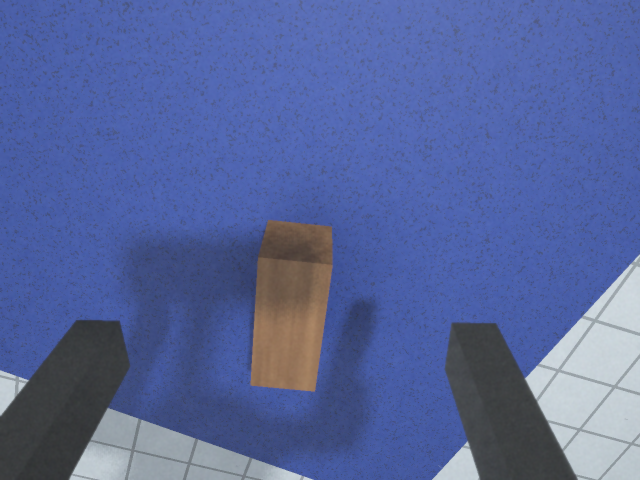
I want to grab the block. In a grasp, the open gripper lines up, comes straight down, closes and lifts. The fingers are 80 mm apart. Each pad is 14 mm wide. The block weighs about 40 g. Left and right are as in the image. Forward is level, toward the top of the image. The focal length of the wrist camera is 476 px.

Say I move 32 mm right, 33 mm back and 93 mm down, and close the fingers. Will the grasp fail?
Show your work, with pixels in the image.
Open fingertips: [286, 270] and [462, 271]
Their height above the table: 7 mm
Way in: a finger hits the block at [278, 316].
Answer: Yes
